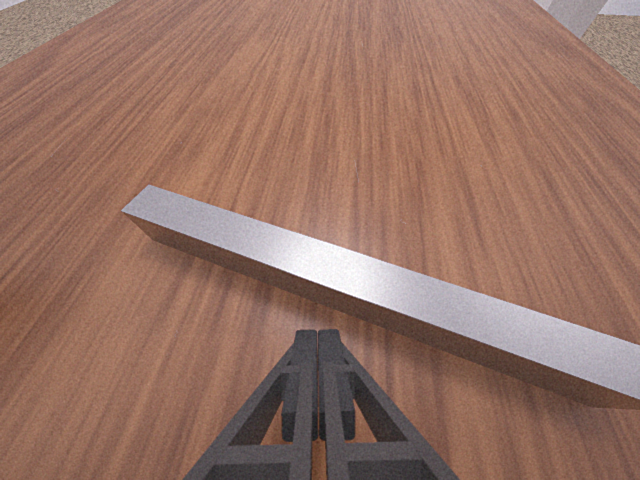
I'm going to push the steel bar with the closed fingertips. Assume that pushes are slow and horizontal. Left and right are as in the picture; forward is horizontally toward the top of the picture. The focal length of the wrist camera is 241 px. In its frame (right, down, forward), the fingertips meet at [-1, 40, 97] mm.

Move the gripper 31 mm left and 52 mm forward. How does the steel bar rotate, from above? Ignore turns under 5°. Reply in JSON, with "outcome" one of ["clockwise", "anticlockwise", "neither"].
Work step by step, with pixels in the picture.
The push goes from [317, 339] to [258, 231].
In the picture, it goes mostly up.
The center of mass is at [341, 281].
The push's line passes left of the center of mass.
Pushing up, left of the center of mass, turns it clockwise.
Answer: {"outcome": "clockwise"}

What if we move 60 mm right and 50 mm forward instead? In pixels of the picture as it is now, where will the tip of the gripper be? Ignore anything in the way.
[434, 236]
